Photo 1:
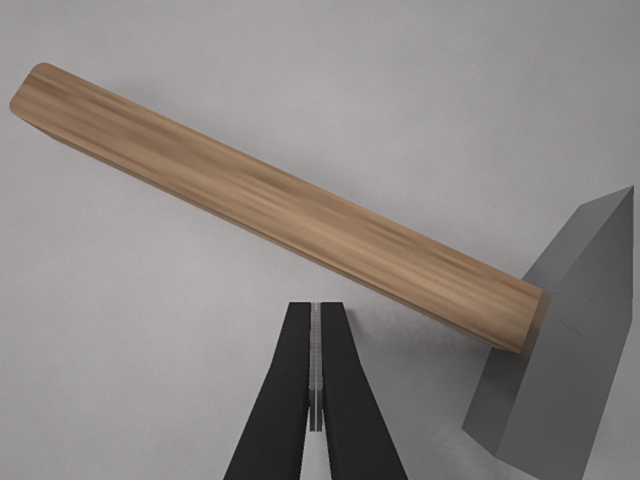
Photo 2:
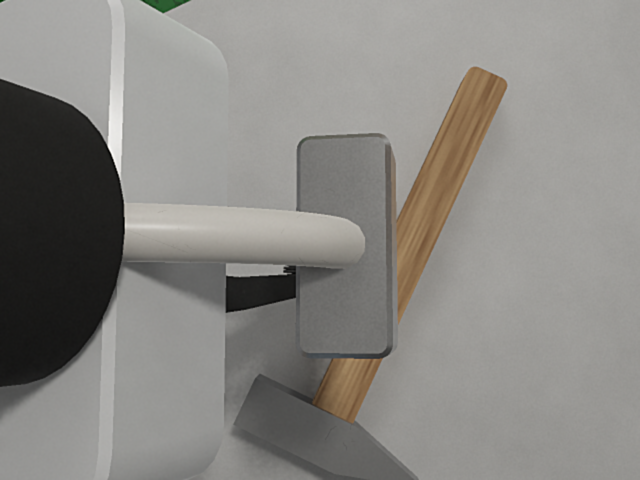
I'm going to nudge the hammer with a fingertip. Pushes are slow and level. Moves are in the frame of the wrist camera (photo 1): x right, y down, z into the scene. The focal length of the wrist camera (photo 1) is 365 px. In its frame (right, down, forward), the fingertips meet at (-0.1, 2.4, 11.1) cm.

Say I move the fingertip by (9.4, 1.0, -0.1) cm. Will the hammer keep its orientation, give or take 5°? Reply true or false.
false

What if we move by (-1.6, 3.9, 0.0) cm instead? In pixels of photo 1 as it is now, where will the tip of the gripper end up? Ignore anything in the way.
(262, 446)

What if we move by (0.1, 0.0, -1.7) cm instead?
(320, 332)

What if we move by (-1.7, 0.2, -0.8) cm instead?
(254, 330)

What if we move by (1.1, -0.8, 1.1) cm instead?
(348, 289)
